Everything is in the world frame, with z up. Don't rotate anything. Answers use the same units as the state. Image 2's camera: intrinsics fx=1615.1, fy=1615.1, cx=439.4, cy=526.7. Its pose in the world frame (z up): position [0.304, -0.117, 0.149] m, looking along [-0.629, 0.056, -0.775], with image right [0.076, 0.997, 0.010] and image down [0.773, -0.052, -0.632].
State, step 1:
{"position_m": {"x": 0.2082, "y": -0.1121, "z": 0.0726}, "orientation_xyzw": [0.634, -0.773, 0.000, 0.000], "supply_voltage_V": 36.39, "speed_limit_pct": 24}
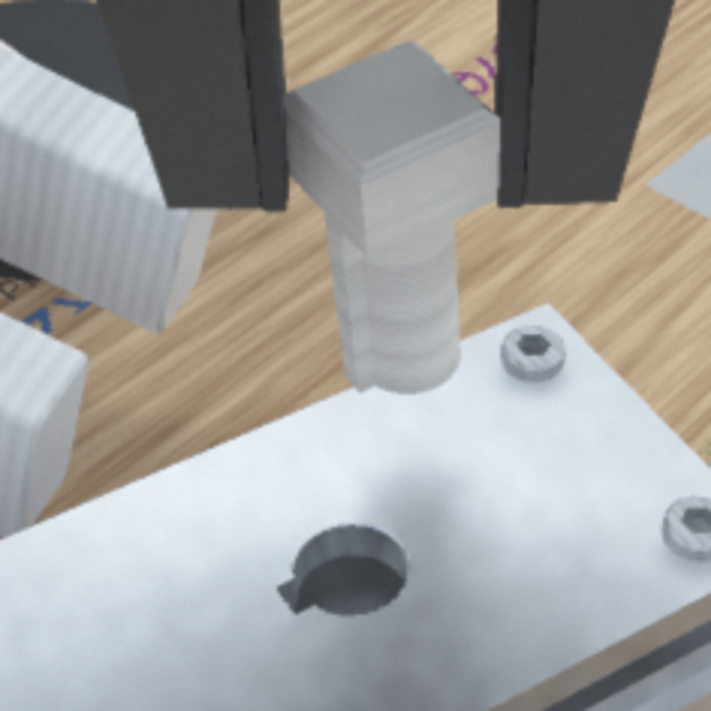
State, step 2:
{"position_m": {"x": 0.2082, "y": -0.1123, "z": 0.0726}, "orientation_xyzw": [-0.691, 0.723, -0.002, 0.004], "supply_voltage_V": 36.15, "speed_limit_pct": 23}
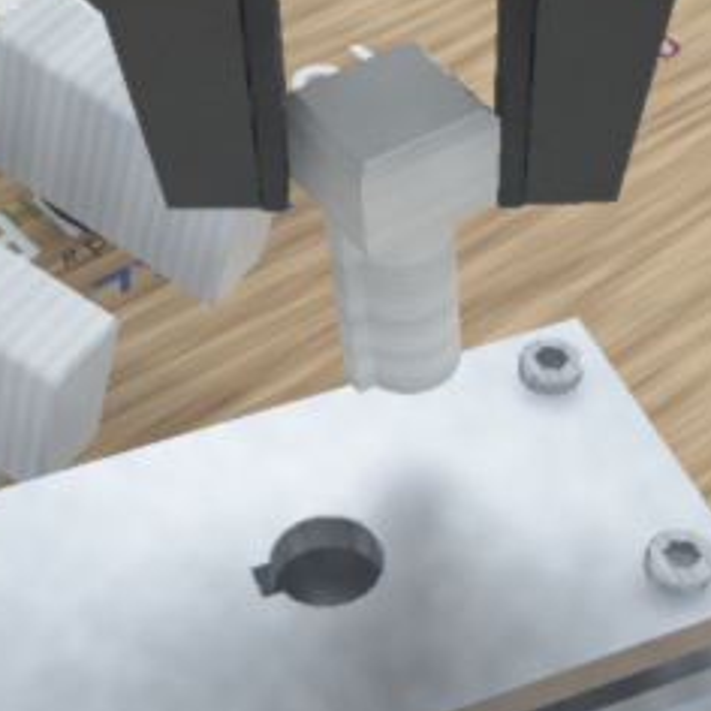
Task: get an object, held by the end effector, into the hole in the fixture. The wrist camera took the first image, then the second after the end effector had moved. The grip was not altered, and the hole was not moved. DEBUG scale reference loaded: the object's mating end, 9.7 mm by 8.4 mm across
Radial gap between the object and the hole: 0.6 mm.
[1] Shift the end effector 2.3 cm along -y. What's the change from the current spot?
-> {"x": 0.0000, "y": -0.0230, "z": 0.0000}
